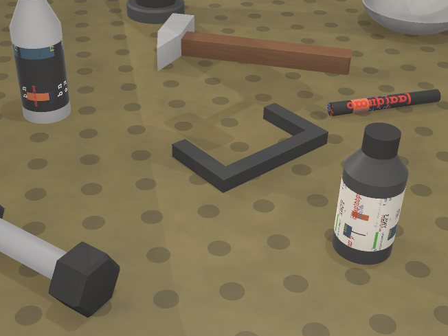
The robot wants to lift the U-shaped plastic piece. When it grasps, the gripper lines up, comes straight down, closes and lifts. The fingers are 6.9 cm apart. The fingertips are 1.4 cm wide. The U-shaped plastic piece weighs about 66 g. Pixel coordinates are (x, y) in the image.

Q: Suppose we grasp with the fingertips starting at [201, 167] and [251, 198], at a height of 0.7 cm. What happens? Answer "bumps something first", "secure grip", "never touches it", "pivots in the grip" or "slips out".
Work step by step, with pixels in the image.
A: Way in: a finger hits the U-shaped plastic piece at [204, 157].
Answer: bumps something first
